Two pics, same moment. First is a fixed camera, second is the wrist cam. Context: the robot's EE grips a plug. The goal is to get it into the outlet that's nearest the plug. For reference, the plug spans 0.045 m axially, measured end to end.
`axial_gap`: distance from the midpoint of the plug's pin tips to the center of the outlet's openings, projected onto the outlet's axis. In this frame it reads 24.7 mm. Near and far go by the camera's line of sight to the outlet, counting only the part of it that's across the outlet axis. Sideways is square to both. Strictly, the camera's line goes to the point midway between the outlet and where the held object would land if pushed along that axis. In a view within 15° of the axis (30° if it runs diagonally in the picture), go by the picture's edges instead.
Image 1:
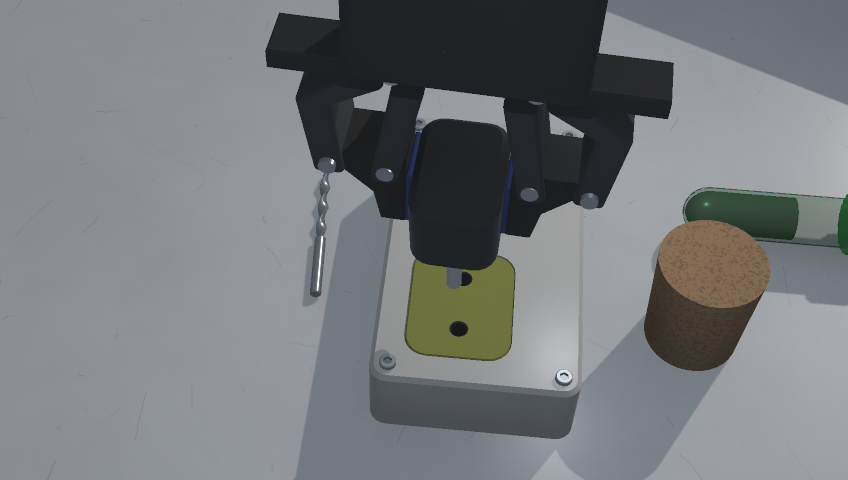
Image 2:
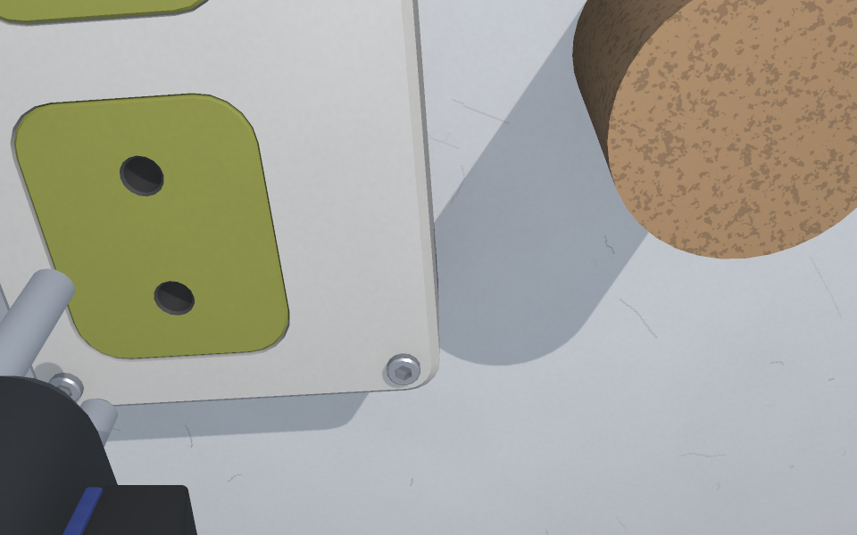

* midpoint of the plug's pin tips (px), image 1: (458, 255)
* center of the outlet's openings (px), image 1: (460, 303)
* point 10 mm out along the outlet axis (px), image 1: (462, 283)
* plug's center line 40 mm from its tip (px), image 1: (459, 176)
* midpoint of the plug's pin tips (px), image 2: (79, 349)
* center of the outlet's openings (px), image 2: (158, 240)
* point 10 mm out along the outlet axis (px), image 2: (135, 276)
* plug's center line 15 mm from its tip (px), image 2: (21, 455)
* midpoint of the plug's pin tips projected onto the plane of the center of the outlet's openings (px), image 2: (147, 245)
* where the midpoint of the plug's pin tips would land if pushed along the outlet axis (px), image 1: (454, 304)
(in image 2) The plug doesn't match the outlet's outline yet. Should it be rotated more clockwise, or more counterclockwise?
It should be rotated more counterclockwise.
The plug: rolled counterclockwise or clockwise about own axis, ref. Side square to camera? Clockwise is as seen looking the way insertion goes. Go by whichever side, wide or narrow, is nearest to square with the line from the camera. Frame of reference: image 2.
counterclockwise
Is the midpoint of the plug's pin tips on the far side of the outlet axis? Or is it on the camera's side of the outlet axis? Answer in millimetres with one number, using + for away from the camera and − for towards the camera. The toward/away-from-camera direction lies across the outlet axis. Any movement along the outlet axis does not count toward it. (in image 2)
1.8
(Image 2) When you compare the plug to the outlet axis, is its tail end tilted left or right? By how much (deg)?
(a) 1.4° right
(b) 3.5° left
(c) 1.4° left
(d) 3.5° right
d
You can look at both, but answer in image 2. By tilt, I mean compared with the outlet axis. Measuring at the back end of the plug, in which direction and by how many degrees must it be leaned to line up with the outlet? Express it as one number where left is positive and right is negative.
+3.5°
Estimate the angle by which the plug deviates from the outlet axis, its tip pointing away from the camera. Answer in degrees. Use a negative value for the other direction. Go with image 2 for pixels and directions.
-6.8
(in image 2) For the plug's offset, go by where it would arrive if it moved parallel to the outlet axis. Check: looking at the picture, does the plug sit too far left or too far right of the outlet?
Too far left
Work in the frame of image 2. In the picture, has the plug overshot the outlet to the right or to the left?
It has overshot to the left.
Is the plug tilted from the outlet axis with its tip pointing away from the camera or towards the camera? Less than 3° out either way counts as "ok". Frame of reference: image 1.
away
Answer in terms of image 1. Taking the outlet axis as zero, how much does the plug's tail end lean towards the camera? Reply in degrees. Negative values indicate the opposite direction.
7.4
